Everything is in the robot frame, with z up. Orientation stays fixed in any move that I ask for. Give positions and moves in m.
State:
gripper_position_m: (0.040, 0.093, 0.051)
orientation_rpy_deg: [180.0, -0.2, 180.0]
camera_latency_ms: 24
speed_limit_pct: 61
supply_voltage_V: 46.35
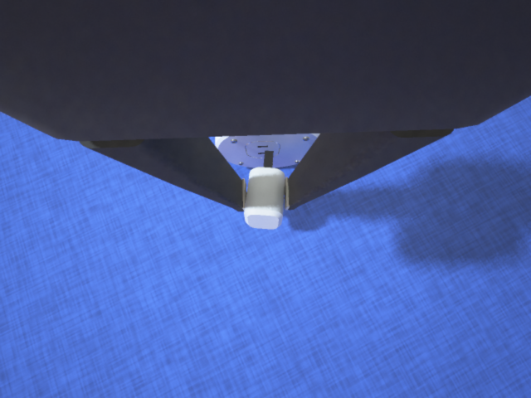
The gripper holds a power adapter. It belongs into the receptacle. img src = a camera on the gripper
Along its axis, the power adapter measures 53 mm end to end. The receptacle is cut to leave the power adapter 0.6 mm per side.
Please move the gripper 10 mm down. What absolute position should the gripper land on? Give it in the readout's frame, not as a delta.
(0.040, 0.093, 0.041)
